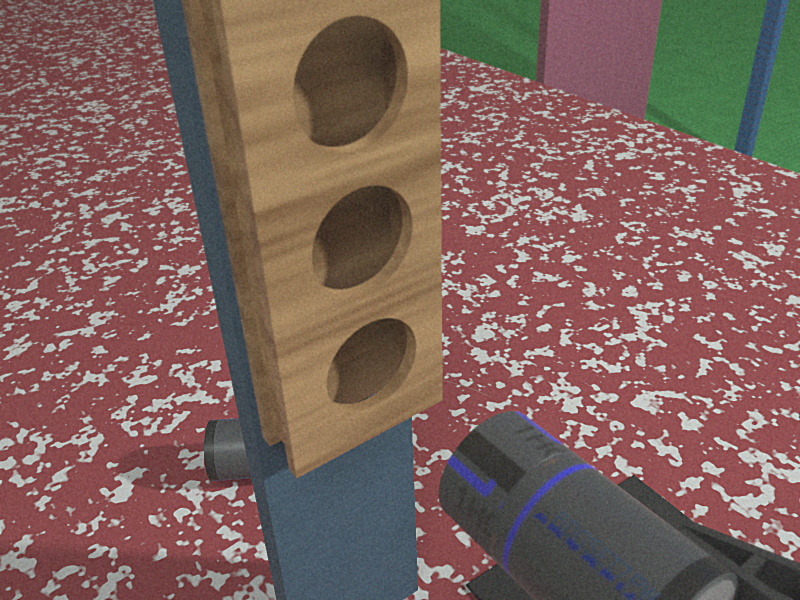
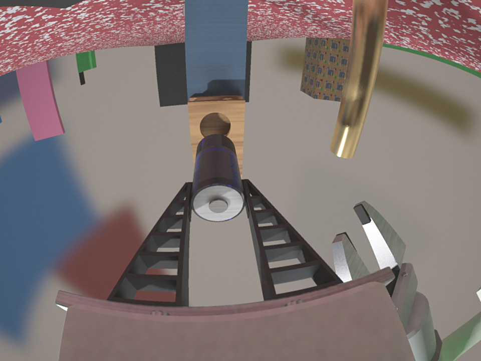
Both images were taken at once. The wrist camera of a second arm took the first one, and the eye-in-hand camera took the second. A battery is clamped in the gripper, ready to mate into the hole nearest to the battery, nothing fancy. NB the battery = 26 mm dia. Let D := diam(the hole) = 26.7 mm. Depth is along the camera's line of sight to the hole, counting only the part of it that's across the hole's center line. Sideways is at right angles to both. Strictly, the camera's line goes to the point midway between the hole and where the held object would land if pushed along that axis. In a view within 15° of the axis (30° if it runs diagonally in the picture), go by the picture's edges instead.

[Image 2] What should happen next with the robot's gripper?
It's lined up and straight, so guide it straight in.
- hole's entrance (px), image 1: (373, 366)
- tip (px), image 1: (485, 463)
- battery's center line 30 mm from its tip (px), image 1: (596, 558)
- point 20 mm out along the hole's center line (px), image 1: (422, 409)
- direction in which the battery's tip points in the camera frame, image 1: [-0.59, -0.42, 0.69]
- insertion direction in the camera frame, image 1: [-0.59, -0.43, 0.68]
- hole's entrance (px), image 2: (215, 127)
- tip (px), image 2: (215, 151)
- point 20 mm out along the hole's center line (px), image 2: (215, 137)
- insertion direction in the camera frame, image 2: [-0.12, -0.61, 0.78]
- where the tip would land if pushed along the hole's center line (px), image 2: (215, 127)
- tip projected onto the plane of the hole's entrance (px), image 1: (373, 365)
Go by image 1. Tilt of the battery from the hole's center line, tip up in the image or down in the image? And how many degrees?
down, 1°
